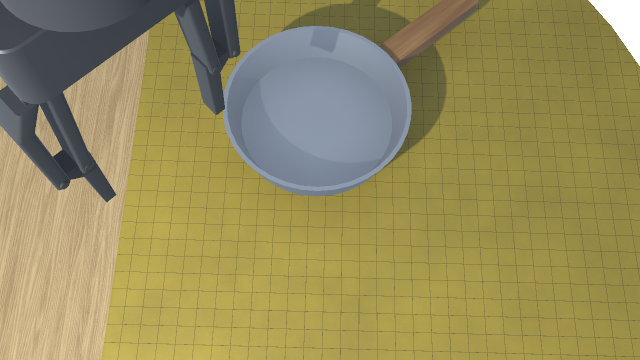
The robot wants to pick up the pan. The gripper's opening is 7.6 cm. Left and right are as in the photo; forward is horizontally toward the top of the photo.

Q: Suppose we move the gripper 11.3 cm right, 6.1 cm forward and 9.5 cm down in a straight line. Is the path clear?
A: Yes.
